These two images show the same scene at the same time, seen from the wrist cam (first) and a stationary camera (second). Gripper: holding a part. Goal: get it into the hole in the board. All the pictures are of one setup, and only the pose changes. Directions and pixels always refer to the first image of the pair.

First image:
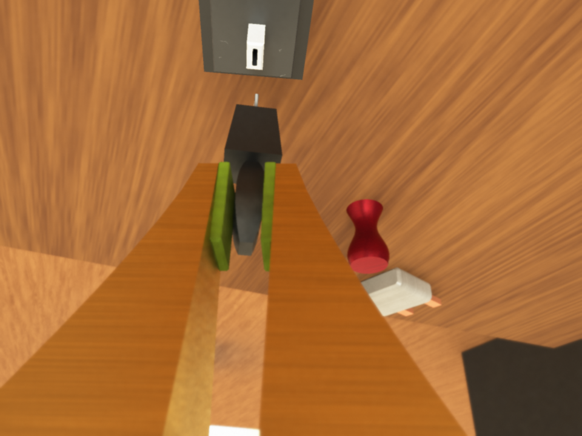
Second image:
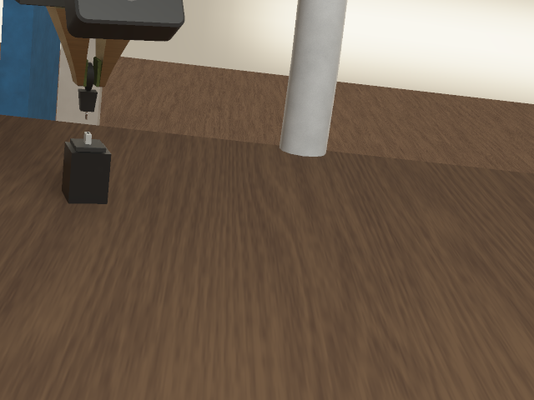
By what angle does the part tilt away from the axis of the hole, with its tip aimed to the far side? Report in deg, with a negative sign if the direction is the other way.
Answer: -3
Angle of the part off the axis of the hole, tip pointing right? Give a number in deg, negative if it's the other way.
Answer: 0
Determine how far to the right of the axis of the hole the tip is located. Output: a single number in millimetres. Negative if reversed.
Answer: 1.1
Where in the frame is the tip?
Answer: [256, 100]

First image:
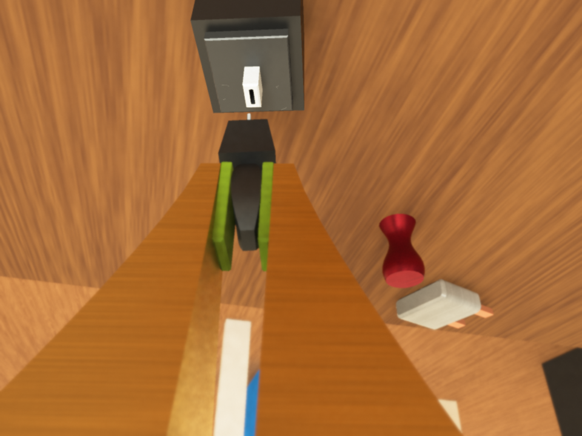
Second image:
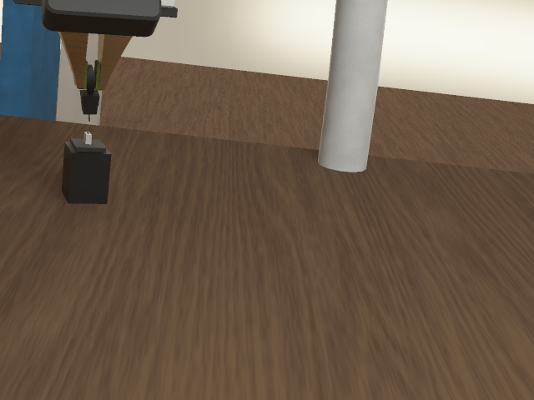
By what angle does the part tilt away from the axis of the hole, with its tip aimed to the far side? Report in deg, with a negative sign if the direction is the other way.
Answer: 10
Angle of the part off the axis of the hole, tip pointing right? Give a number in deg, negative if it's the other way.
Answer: -3
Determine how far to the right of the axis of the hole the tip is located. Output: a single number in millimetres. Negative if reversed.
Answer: -0.1
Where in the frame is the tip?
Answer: [249, 121]

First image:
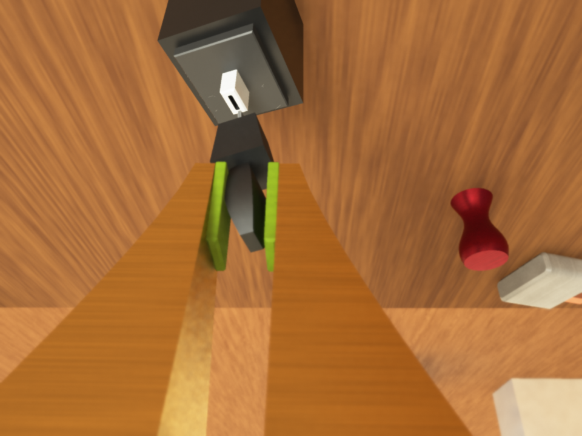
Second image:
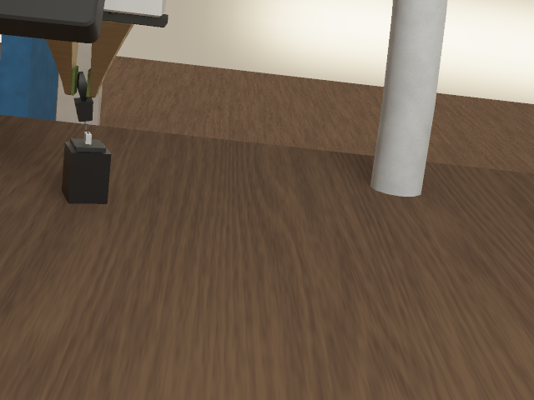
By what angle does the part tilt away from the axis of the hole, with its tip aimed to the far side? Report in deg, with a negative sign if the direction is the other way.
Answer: 8
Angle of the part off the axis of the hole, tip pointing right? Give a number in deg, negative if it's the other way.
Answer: -6
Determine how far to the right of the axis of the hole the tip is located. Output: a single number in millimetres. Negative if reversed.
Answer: 2.4
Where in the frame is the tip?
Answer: [242, 117]

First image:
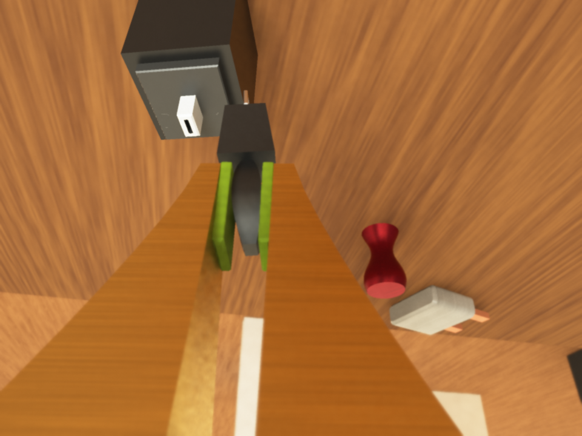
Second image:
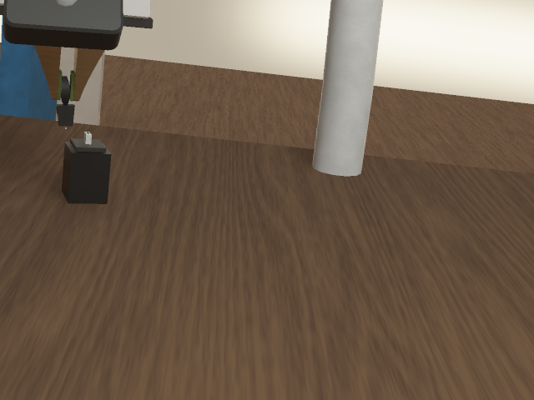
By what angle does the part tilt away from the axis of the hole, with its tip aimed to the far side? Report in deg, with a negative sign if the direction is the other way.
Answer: -6
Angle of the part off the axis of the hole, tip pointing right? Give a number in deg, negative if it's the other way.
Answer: -6
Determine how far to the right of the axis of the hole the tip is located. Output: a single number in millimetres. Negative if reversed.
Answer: 12.1
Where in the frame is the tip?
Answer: [246, 96]

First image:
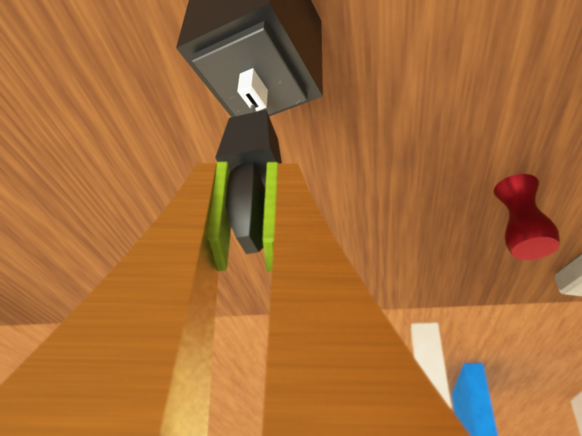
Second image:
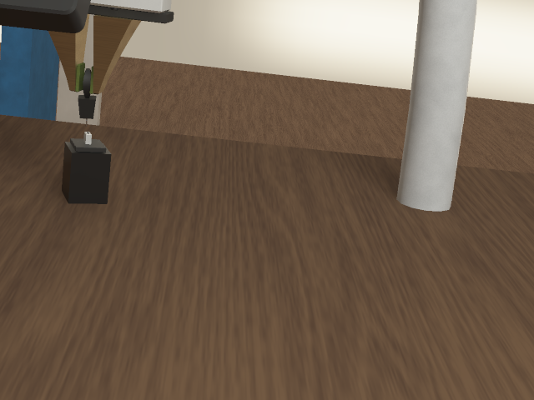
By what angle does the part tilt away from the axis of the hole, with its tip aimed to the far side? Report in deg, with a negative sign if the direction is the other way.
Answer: 2
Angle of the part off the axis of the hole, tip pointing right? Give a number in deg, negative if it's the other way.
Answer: -2
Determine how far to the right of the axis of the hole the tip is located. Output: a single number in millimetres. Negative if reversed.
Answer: 0.9
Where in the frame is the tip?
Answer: [255, 111]
